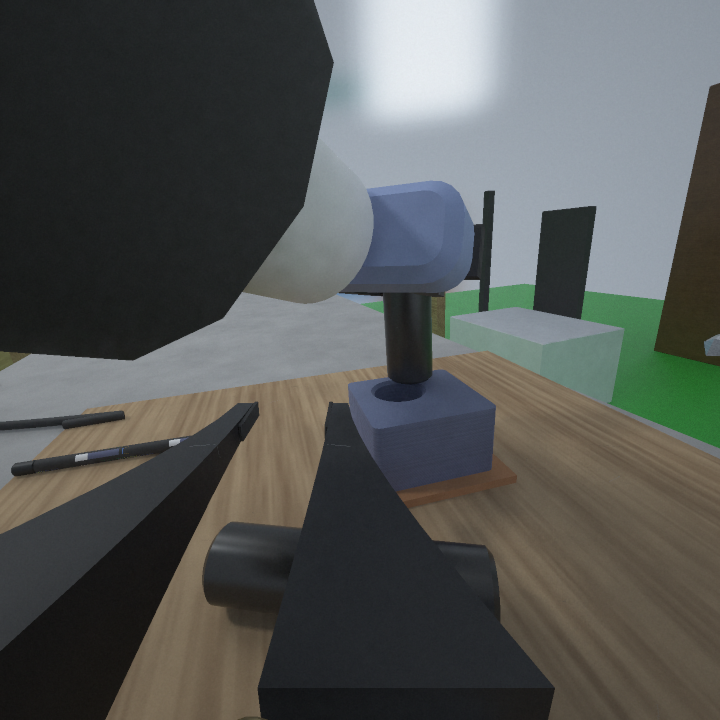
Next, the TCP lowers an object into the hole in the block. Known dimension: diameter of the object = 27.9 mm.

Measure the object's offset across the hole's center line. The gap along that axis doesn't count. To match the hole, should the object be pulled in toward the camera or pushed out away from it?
Pulled in
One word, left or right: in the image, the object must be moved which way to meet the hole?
left
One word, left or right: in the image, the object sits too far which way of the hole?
right
